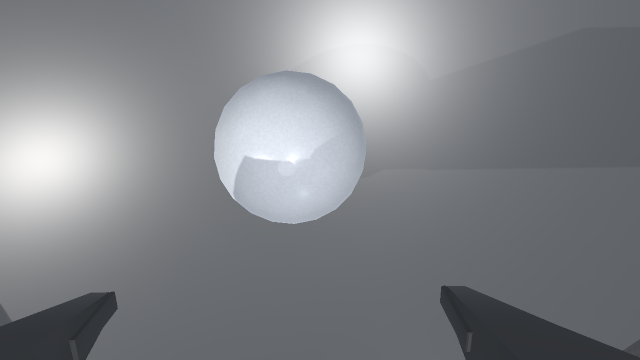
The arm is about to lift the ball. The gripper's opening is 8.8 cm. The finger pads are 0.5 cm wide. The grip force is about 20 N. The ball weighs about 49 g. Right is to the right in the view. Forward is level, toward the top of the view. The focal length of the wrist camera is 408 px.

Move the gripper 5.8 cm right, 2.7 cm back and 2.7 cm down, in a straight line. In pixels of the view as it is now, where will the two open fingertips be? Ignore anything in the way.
(327, 321) and (572, 316)

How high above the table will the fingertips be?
4.7 cm

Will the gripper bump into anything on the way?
No

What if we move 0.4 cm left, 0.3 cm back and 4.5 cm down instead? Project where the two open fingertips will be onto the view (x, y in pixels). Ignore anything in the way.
(161, 238) and (392, 234)

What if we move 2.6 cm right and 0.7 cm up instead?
(207, 314) and (548, 307)

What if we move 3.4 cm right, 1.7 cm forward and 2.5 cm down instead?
(252, 208) and (526, 204)
